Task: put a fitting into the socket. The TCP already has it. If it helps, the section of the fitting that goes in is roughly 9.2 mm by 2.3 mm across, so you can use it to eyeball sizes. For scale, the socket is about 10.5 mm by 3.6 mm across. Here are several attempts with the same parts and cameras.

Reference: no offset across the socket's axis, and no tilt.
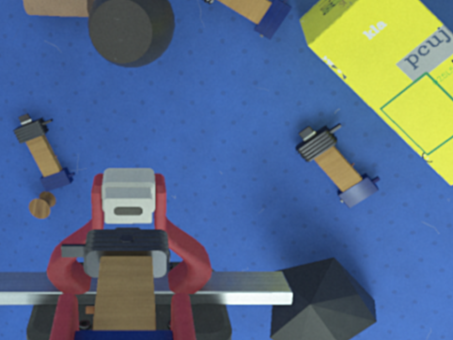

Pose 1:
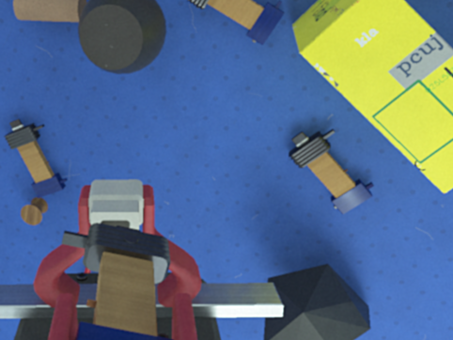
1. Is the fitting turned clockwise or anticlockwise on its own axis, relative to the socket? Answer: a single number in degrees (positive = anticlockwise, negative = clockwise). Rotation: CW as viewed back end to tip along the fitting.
-14
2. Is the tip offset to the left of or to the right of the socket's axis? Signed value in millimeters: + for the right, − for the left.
4.3
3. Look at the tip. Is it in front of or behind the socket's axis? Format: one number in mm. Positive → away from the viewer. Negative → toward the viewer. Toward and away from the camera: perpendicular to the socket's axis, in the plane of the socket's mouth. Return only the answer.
-3.0

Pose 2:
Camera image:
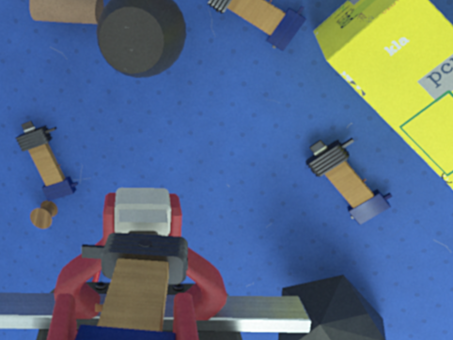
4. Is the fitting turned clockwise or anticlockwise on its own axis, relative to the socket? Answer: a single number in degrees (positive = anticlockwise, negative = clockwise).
1
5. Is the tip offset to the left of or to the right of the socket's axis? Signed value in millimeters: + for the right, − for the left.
2.3
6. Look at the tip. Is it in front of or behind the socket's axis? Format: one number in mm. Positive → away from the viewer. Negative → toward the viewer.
-0.7

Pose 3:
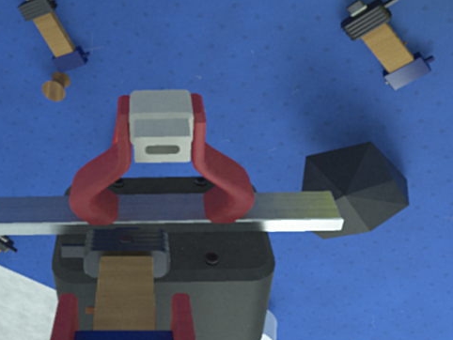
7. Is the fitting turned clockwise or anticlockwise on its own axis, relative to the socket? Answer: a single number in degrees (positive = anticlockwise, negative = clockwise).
-2
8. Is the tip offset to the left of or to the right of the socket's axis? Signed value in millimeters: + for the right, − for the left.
-11.0
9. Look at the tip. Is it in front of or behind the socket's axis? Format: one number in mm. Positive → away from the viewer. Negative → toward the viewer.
32.5

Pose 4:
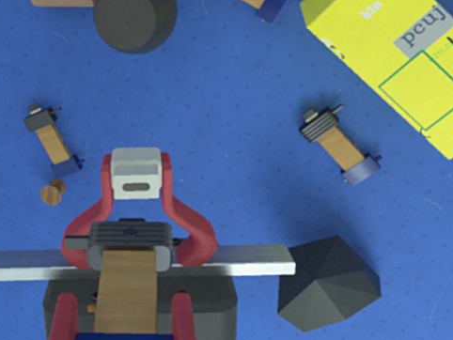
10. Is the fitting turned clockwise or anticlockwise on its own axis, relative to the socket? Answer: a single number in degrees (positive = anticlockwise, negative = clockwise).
-2
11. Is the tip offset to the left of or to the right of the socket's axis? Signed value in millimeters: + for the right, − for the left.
-1.2
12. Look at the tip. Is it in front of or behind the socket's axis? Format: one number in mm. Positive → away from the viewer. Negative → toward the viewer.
-0.6

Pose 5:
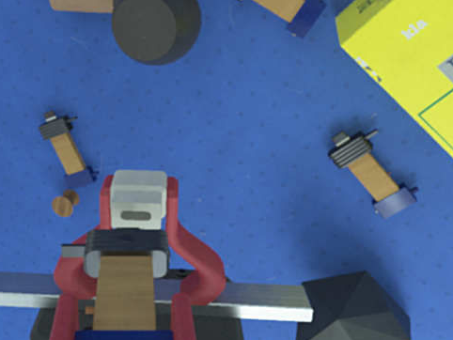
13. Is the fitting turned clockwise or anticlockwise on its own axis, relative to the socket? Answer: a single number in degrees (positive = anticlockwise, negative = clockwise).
0
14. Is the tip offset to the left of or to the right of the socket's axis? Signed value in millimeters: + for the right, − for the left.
-1.9
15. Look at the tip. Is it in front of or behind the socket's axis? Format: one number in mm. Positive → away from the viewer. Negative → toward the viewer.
3.4

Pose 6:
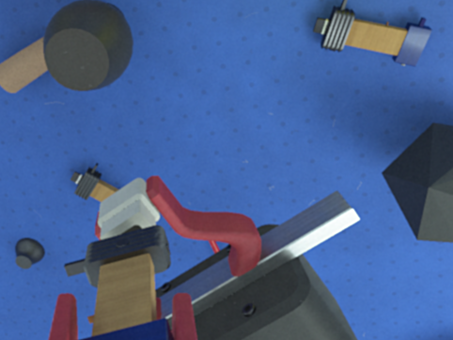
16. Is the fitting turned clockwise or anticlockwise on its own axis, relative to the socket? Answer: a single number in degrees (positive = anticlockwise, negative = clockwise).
-19
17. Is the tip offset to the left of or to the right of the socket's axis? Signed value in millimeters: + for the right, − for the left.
0.1
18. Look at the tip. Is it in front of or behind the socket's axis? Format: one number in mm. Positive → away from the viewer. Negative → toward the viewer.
-0.1

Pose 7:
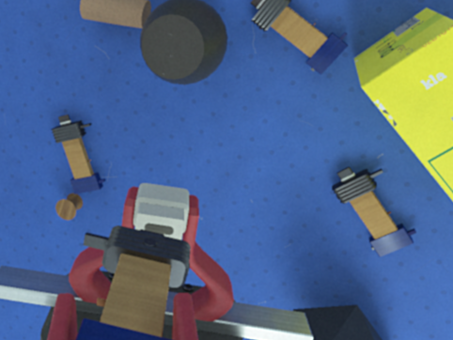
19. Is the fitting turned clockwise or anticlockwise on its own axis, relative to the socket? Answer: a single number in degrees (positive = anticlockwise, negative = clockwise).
-4
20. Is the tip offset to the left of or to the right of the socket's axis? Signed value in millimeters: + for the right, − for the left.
-2.2
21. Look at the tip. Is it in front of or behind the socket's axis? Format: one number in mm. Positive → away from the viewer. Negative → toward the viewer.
-3.8
